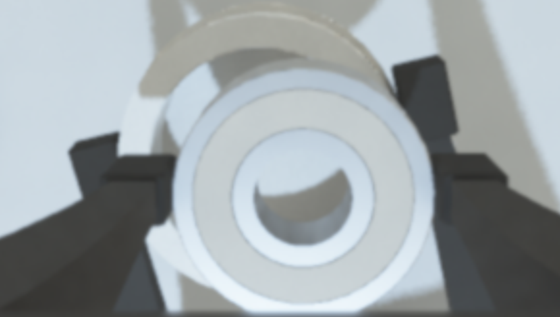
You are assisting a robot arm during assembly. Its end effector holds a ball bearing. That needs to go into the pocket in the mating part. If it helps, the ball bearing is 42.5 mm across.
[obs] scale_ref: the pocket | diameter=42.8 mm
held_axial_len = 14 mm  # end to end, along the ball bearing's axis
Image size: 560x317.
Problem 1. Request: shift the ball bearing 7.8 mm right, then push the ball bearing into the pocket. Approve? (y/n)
No. That move goes the wrong way. Shift the ball bearing 7.8 mm left. Then guide it straight in.
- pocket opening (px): (261, 160)
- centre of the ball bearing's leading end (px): (303, 178)
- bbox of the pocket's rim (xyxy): [150, 48, 373, 267]
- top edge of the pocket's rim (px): (261, 48)
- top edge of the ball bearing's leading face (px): (303, 58)
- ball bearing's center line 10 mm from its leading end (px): (303, 192)
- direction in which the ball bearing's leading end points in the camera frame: [0.02, -0.20, 0.98]
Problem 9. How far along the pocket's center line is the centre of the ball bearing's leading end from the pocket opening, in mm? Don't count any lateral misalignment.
Hard to tell from nearly end-on: about 8 to 26 mm. A side view would settle it.
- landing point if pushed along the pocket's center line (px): (302, 162)
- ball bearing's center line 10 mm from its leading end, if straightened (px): (303, 191)
